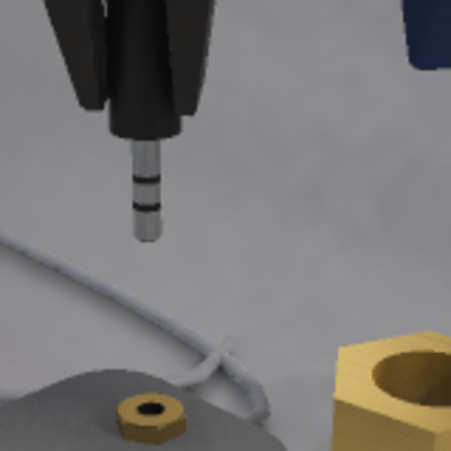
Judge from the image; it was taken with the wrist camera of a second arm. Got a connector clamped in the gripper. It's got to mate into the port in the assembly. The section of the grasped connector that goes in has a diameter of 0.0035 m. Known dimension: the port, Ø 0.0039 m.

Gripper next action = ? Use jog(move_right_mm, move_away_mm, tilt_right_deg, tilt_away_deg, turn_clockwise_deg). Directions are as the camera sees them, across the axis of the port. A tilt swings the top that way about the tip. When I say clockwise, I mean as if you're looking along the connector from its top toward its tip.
jog(-0.1, -0.1, 0, 0, 0)
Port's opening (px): (150, 409)
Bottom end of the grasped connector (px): (147, 239)
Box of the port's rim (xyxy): [136, 402, 165, 416]
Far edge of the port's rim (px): (150, 402)
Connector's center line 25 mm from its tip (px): (144, 37)
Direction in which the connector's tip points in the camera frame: [-0.01, 0.88, 0.47]
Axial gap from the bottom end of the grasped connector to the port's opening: 24 mm
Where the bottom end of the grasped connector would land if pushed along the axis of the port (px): (151, 409)
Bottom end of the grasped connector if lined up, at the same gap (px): (147, 239)
